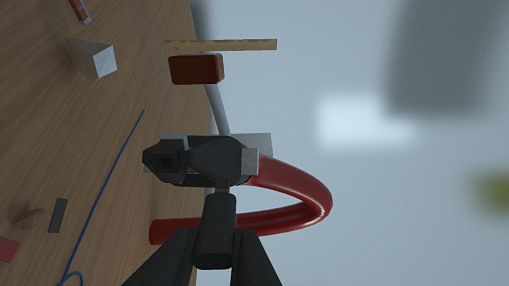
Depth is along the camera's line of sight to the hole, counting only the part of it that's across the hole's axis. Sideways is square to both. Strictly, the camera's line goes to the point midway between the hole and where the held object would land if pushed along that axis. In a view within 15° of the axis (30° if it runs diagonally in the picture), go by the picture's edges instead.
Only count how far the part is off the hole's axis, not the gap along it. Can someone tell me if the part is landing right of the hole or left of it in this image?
It's landing right of it.
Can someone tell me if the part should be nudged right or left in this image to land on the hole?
It should be nudged left.
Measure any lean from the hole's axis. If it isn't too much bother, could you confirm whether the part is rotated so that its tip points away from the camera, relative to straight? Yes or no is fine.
Yes
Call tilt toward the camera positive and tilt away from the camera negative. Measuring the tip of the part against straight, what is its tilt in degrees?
-4°
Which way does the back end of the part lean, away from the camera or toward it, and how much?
Toward the camera, 4 degrees.
